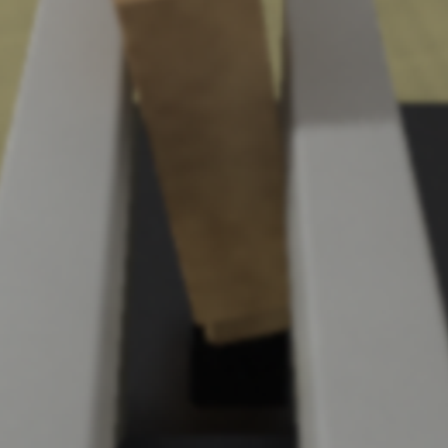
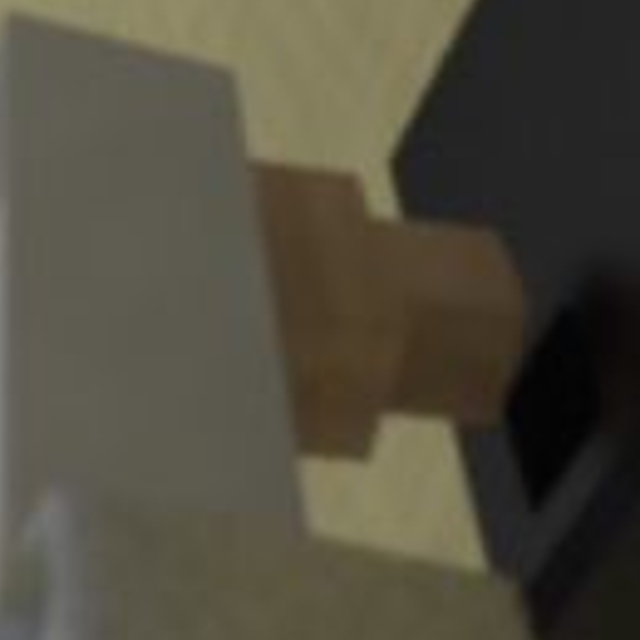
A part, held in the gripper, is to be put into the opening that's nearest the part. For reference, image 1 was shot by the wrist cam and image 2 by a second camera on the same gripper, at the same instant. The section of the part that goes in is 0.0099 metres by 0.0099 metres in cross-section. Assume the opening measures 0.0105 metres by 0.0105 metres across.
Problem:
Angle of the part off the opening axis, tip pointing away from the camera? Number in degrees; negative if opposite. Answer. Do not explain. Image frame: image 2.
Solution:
-6

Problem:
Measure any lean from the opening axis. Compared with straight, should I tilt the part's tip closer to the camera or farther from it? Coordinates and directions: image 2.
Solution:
Farther from the camera.

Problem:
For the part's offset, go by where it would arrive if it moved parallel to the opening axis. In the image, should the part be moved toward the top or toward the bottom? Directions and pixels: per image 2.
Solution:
Bottom

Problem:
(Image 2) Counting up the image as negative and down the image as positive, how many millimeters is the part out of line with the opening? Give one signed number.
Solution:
-4.3 mm

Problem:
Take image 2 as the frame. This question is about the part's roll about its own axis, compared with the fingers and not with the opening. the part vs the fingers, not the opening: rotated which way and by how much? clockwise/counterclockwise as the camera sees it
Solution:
counterclockwise, 8°

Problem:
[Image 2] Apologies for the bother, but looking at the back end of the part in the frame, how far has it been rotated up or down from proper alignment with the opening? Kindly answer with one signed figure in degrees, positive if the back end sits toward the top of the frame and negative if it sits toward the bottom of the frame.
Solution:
-6°

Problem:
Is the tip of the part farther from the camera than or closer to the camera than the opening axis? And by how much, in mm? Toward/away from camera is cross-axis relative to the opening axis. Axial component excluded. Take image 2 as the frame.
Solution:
3.6 mm farther

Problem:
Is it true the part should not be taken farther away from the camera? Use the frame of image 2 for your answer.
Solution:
Yes

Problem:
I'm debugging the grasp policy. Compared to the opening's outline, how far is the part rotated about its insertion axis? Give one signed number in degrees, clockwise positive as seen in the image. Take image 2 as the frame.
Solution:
-8°
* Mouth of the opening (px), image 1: [240, 362]
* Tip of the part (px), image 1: [248, 299]
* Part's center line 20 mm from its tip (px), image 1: [221, 167]
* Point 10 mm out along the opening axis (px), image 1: [241, 300]
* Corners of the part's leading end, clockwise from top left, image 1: [199, 274], [283, 256], [300, 325], [212, 344]
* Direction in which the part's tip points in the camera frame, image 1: [0.15, 0.81, 0.57]
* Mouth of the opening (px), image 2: [550, 406]
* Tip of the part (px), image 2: [495, 326]
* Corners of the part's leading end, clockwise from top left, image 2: [496, 230], [530, 310], [493, 426], [462, 342]
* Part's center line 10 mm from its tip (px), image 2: [351, 310]
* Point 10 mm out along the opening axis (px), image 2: [410, 375]
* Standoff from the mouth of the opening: 3.2 mm
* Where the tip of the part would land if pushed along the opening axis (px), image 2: [538, 336]
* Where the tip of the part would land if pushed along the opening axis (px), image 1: [248, 318]

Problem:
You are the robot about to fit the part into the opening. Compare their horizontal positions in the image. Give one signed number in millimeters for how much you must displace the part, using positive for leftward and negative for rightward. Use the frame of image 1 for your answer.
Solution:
+0.7 mm
